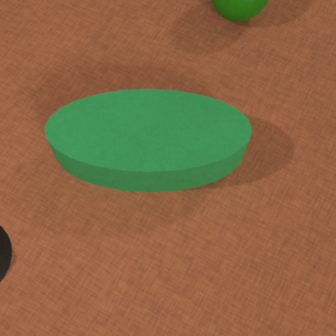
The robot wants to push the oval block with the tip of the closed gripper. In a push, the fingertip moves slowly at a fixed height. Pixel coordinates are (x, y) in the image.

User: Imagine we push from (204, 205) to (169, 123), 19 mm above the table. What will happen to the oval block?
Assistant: It slides, and turns counterclockwise by about 35° (seen from above).
